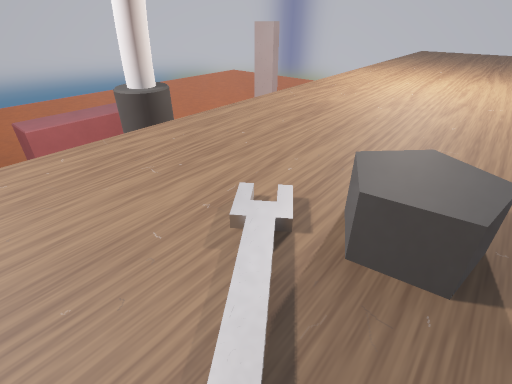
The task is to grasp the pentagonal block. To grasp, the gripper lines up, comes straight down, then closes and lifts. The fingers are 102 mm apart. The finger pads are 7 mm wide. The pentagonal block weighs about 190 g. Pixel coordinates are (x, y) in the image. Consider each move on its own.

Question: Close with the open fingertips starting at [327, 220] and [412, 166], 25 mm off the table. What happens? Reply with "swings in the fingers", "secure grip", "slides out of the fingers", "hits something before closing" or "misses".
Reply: slides out of the fingers

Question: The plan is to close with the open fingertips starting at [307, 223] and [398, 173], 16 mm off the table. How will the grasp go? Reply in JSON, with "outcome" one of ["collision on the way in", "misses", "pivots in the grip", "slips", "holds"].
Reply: {"outcome": "slips"}

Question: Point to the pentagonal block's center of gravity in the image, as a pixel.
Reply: [414, 210]

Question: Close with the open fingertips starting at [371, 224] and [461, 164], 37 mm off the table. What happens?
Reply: It's held firmly, and lifts cleanly.

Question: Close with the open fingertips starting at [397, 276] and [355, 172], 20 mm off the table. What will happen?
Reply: It's held firmly, and lifts cleanly.

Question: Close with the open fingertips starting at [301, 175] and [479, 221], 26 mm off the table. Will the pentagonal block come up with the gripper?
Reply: No.

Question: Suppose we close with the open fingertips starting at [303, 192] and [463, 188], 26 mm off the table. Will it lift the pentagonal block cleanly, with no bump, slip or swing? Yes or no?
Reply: Yes

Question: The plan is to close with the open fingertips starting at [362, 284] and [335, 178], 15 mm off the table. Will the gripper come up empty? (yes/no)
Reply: yes
